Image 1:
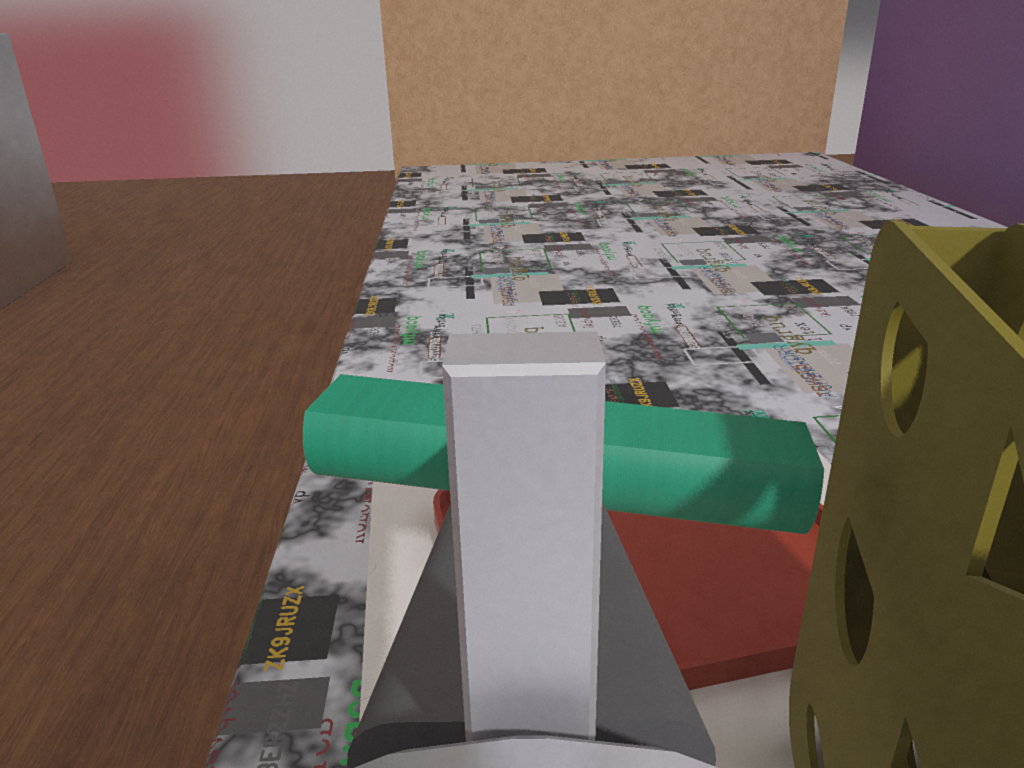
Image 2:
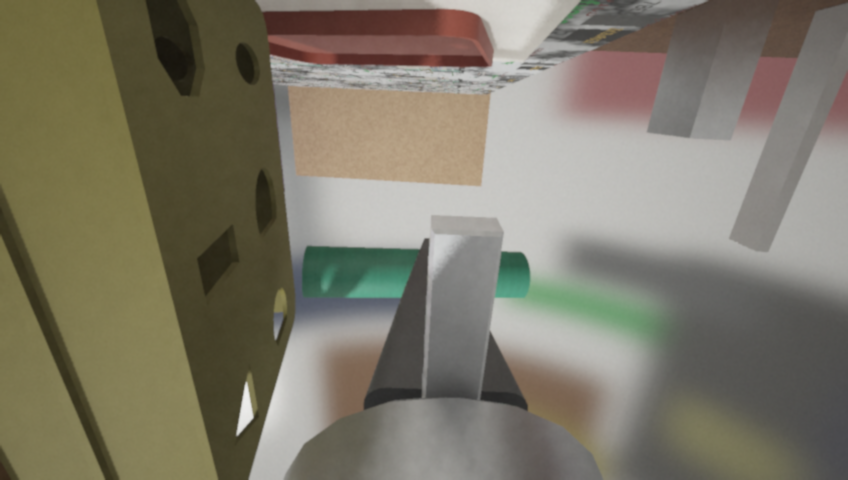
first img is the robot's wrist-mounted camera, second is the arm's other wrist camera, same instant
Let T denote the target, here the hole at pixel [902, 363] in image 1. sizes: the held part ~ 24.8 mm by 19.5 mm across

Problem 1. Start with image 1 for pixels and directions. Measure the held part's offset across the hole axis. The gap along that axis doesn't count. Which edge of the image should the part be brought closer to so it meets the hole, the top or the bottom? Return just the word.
top
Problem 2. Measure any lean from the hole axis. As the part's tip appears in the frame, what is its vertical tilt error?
Tip tilted down
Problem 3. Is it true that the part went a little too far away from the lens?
Yes
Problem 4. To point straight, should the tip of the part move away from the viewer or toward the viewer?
toward
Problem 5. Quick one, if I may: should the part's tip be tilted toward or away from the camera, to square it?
Toward
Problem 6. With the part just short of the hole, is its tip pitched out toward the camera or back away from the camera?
Back away from the camera
